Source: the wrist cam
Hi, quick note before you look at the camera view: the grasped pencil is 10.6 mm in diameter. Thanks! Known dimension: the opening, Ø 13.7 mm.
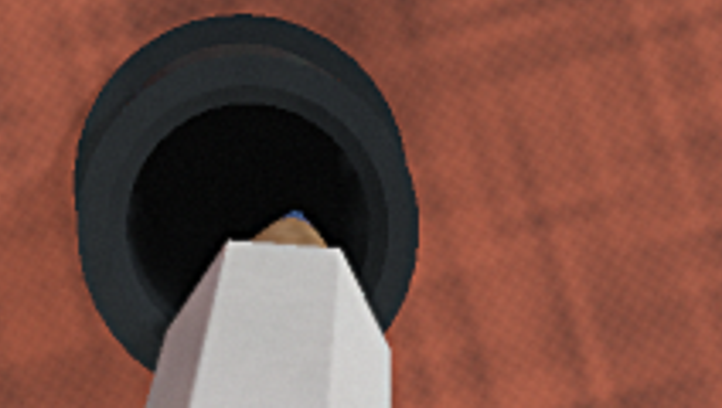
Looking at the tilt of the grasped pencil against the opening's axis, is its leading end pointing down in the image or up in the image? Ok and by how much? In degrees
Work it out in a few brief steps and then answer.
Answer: Leading end at [295, 220]
30 mm back along its center line: [273, 369]
If it were straight, that would be at [313, 269]
The difference has a component of 101.0 px down in the image
At about 22.29 px/mm, that's 101.0 / 22.29 = 4.5 mm
Its back end leans asin(4.5 / 30) = 9° that way, so its leading end points up in the image
So: 9° up

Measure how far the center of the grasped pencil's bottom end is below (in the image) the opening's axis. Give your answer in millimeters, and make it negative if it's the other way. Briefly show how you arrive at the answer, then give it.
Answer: Leading end at [295, 220], opening at [248, 227]
Gap along the axis ≈ 0.2 mm
Pushed straight in, it lands at [294, 220]
Its miss has a component of 7.0 px up in the image
Scale that way ≈ 18.23 px/mm
Offset = 7.0 / 18.23 = 0.4 mm
So: -0.4

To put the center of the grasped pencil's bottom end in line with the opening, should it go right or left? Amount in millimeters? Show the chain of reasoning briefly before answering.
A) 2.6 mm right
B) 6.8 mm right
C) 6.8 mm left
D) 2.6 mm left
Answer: Leading end at [295, 220], opening at [248, 227]
Gap along the axis ≈ 0.2 mm
Pushed straight in, it lands at [294, 220]
Its miss has a component of 46.8 px right
Scale that way ≈ 17.93 px/mm
Offset = 46.8 / 17.93 = 2.6 mm
So: D

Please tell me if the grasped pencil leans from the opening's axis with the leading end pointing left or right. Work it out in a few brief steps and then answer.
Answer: Leading end at [295, 220]
30 mm back along its center line: [273, 369]
If it were straight, that would be at [313, 269]
The difference has a component of 39.7 px left
At about 21.82 px/mm, that's 39.7 / 21.82 = 1.8 mm
Its back end leans asin(1.8 / 30) = 3° that way, so its leading end points right
So: right
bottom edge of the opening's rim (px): [248, 352]
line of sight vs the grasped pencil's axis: 13°
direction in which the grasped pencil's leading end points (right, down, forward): [0.06, -0.02, 1.00]
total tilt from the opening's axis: 9°
